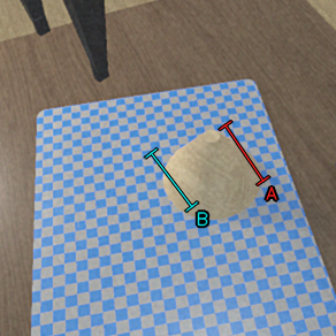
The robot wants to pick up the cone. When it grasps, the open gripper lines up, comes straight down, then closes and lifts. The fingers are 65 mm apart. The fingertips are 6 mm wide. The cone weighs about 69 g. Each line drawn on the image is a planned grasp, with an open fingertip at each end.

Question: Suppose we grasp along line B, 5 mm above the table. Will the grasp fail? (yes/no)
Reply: yes
